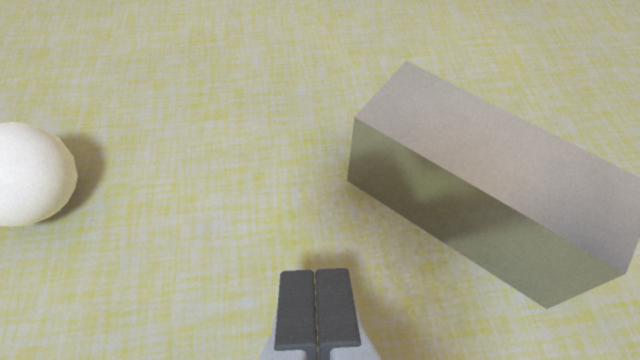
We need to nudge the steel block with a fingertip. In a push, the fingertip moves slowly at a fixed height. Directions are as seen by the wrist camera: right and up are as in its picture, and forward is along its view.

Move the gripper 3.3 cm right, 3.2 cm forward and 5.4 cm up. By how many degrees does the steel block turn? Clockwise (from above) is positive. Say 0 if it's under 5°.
35

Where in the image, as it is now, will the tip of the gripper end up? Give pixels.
(405, 126)
